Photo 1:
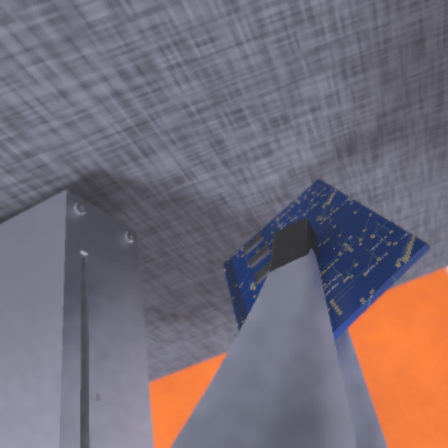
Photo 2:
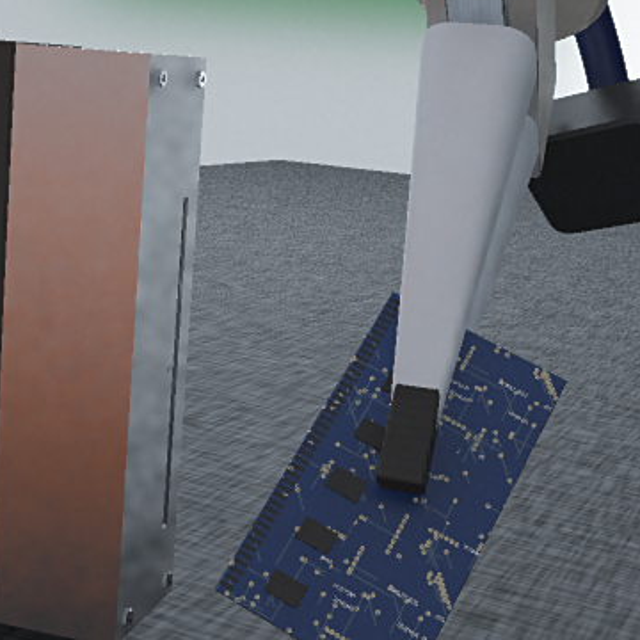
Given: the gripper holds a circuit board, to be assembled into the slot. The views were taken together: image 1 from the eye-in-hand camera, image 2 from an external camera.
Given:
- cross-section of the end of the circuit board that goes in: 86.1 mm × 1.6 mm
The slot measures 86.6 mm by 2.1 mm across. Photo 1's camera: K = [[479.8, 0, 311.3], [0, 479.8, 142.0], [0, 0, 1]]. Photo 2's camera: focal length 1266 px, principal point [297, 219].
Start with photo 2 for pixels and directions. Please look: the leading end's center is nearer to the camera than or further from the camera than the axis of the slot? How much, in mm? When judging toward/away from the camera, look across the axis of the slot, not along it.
Nearer, 10.7 mm
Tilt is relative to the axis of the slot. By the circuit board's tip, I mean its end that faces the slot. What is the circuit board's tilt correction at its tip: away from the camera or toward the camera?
The tip needs 4° away from the camera.
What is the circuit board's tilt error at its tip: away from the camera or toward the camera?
The tip is off by 4° toward the camera.
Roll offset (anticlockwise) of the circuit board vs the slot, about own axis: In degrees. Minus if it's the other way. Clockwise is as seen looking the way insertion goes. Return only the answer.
-38
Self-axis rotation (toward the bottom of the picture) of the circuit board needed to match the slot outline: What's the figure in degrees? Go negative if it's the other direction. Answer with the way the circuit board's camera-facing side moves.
38
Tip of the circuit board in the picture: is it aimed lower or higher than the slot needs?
higher
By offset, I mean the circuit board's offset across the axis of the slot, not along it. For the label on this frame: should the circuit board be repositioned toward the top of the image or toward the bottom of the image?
Top
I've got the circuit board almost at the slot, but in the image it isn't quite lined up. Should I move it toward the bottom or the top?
top
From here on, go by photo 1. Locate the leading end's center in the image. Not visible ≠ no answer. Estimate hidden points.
[235, 315]
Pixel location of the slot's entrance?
[84, 395]
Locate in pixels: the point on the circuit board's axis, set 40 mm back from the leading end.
[337, 222]
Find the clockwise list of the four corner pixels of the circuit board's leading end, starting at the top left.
[222, 266], [225, 269], [259, 405], [254, 400]
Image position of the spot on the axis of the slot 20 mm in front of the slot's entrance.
[149, 365]
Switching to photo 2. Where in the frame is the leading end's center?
[308, 432]
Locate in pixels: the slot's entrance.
[175, 364]
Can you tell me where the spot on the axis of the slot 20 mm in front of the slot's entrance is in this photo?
[248, 375]
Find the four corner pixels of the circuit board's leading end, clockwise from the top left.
[388, 297], [388, 300], [219, 582], [219, 580]
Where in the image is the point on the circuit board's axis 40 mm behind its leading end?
[456, 514]
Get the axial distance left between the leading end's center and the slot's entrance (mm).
40.5 mm
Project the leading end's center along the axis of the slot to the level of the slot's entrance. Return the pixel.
[153, 407]
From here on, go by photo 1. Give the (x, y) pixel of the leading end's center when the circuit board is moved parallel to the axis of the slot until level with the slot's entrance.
[117, 371]
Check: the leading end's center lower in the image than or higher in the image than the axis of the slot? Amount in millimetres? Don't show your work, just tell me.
Higher, 2.2 mm
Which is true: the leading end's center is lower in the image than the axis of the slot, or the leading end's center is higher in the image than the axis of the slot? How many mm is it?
Higher, 2.2 mm
